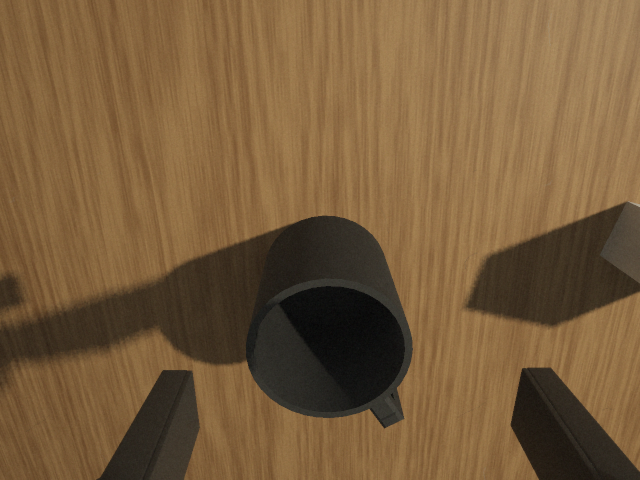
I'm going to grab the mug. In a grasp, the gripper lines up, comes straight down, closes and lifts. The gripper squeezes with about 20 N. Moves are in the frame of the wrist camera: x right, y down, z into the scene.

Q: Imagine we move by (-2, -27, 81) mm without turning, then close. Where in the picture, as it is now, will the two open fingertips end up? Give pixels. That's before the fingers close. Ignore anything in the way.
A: (242, 270) and (429, 270)

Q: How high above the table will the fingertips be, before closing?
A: 72 mm

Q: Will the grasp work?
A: No

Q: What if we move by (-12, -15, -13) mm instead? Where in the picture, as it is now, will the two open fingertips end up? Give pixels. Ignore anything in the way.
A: (128, 350) and (488, 348)
